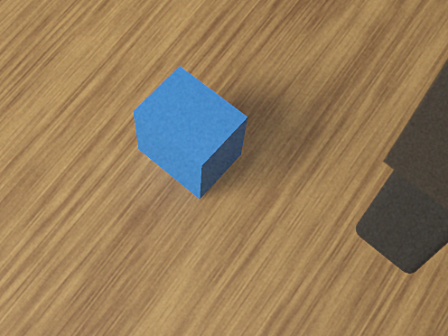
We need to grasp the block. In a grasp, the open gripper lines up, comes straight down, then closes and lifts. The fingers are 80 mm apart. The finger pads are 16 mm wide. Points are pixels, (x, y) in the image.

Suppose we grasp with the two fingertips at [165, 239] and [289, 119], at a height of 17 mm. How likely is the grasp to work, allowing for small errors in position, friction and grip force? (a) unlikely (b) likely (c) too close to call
a
